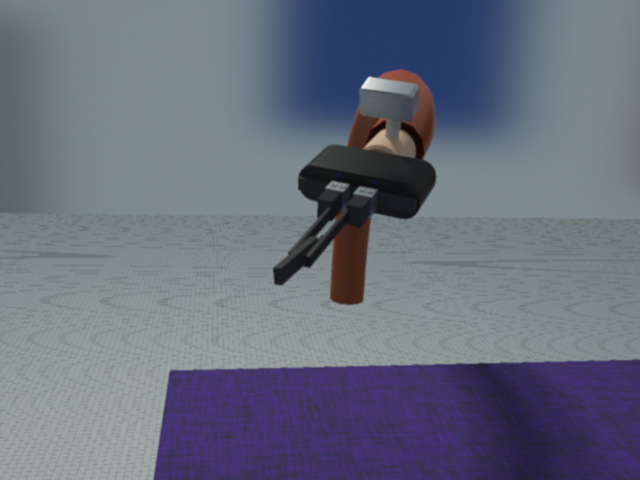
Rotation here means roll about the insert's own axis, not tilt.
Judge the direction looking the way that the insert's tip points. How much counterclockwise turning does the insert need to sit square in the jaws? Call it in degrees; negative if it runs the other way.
7
